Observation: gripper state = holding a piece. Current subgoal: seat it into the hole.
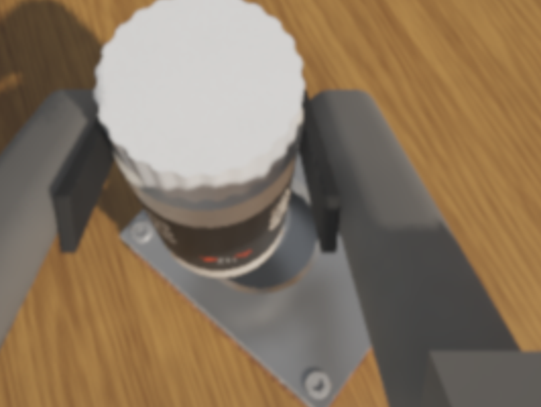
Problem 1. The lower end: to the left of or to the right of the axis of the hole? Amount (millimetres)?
Left, 9 mm
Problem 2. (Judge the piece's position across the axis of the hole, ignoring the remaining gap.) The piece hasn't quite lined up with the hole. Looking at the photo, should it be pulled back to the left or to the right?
It should be pulled back to the right.
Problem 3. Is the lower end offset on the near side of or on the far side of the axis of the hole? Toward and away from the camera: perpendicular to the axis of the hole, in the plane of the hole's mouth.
Near side
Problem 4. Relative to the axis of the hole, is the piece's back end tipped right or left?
Right
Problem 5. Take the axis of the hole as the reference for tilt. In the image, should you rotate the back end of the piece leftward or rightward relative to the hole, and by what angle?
Leftward, 3°
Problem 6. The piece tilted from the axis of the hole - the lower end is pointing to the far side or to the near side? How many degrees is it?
Far side, 3°
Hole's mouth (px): (259, 228)
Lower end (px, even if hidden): (221, 213)
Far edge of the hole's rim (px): (243, 177)
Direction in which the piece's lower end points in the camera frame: [0.02, 0.42, 0.91]
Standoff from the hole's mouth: 30 mm
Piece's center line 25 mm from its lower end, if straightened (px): (208, 179)
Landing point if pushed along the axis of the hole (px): (232, 243)
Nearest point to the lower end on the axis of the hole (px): (252, 196)
